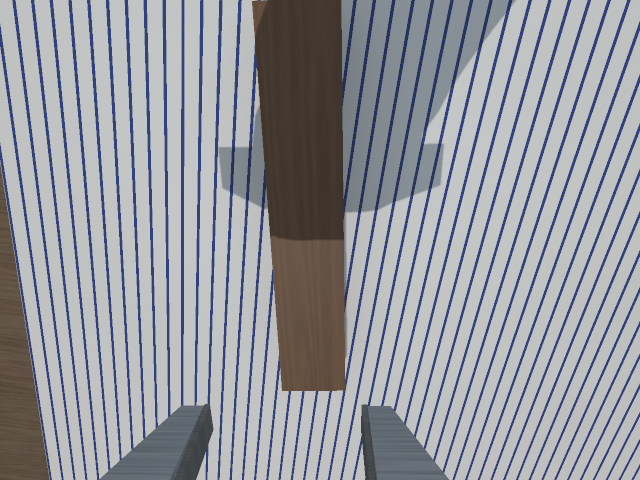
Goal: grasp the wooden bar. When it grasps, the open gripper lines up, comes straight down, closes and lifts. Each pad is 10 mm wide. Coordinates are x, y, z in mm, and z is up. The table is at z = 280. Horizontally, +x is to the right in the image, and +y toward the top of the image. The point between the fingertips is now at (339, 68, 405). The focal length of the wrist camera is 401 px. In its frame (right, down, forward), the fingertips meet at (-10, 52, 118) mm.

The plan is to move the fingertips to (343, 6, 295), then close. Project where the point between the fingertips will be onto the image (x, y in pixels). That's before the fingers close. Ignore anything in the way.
(314, 357)

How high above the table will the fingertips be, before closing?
15 mm

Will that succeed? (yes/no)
yes
